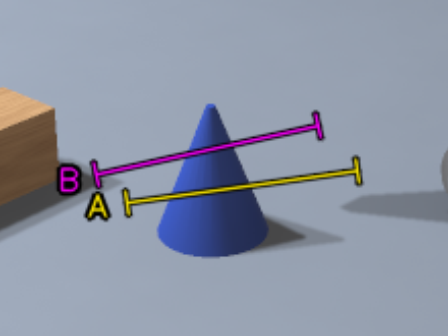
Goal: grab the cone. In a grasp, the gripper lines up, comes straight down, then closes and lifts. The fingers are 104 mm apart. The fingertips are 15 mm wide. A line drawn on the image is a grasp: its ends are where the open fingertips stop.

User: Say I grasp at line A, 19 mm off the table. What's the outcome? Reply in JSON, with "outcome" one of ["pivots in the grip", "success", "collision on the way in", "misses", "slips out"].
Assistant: {"outcome": "success"}
